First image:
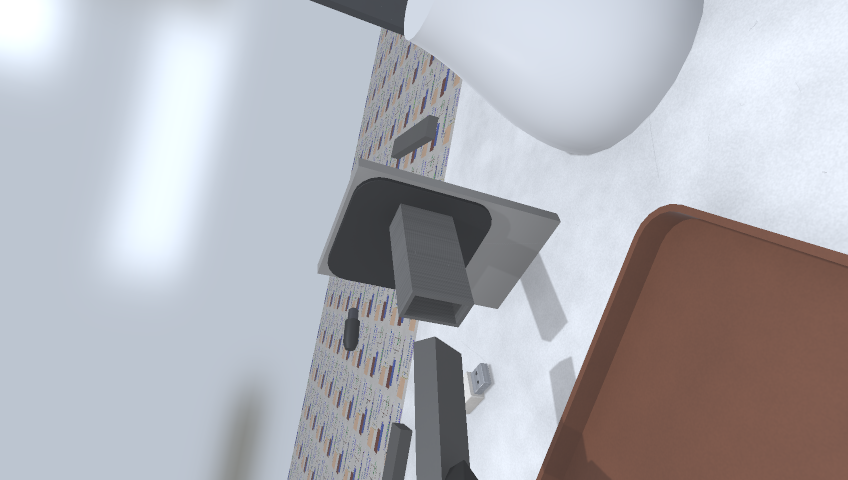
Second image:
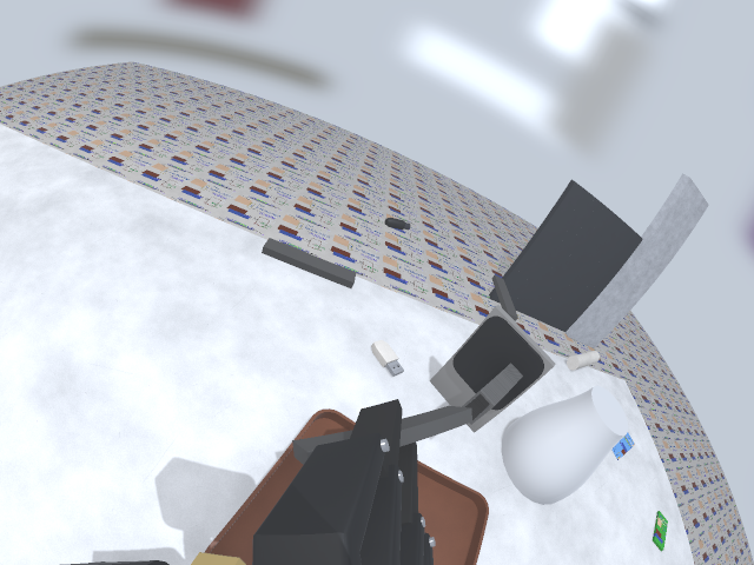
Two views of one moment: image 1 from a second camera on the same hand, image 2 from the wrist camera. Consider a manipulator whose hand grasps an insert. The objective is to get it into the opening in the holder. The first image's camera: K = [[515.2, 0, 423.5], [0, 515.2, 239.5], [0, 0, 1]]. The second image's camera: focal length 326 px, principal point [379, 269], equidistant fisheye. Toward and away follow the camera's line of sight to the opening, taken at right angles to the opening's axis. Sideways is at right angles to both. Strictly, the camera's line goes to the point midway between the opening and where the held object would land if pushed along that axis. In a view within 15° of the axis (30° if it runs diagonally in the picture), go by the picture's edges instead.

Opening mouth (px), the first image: [436, 310]
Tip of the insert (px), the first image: [438, 348]
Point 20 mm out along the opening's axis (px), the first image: [444, 354]
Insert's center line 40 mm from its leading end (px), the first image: [444, 467]
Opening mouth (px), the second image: [475, 408]
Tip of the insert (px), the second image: [460, 413]
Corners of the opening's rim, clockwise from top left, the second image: [460, 410], [480, 393], [491, 405], [471, 422]
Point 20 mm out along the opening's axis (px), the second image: [460, 421]
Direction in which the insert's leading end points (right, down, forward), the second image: [0.83, 0.06, 0.55]
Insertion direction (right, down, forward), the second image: [0.69, -0.10, 0.71]
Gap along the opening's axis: 14.4 mm
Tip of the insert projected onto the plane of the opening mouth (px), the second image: [471, 404]
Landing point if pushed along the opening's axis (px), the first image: [432, 317]
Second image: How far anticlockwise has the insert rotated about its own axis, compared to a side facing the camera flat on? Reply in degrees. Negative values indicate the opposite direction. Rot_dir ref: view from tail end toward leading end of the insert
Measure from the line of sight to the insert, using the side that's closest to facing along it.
-19.6
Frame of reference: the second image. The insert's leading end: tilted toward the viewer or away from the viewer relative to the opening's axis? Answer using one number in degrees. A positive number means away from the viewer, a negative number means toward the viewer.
-1.2
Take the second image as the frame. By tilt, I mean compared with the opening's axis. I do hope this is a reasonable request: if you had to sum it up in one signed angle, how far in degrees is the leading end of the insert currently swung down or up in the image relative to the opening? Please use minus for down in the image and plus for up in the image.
-15.4°
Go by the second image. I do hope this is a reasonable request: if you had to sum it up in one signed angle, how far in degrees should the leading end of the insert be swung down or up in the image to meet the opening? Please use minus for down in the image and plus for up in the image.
+15.4°
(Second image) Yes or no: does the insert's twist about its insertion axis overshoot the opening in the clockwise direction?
Yes
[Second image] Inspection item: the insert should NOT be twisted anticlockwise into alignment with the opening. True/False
False
